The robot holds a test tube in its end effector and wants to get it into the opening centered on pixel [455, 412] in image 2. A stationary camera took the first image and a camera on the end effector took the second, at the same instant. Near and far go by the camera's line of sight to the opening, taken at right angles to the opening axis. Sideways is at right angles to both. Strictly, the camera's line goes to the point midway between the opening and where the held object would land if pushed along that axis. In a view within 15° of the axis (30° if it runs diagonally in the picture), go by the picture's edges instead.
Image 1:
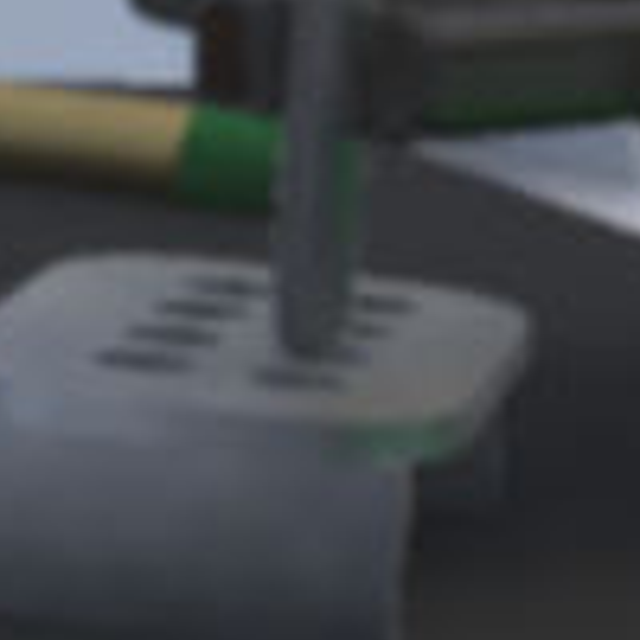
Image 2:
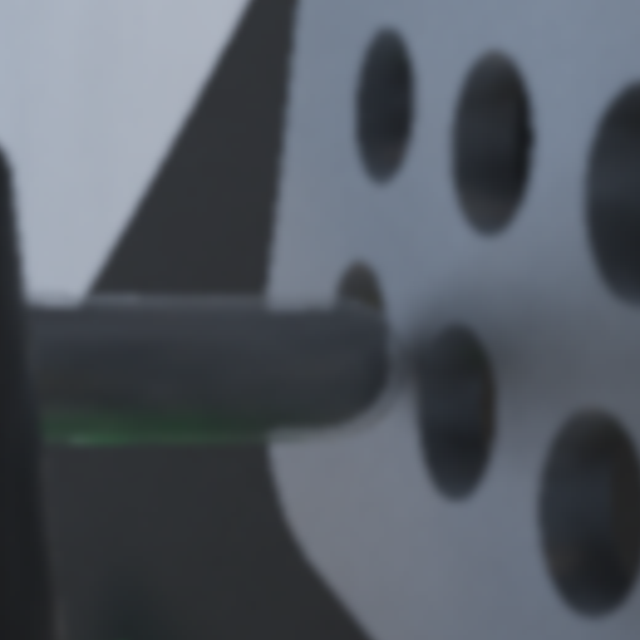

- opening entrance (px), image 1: (323,353)
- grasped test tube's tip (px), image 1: (306,363)
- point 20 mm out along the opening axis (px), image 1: (340,154)
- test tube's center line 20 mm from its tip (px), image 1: (323,164)
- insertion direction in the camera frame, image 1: [-0.08, 0.99, 0.11]
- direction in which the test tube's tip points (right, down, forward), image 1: [-0.07, 0.98, 0.16]
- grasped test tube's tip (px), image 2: (400,366)
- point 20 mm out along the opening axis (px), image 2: (87,426)
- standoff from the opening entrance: 0.2 mm
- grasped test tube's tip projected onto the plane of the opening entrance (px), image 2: (403,366)
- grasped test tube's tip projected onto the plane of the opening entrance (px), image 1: (306,365)
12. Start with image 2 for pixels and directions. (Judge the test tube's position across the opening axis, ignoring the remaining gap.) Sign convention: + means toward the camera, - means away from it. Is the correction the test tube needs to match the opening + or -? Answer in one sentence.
The correction is +.
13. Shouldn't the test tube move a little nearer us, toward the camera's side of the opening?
Yes
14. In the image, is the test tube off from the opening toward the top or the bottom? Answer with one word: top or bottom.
top
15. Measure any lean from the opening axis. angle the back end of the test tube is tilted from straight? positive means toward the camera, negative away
-3°
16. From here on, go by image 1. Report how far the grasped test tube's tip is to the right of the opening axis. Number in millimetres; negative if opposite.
-1.5
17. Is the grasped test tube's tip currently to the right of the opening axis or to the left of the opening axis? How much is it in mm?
1.5 mm left
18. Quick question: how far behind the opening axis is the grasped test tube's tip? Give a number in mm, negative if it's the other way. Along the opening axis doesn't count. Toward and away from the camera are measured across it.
-7.4
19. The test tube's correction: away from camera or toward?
Away from the camera.
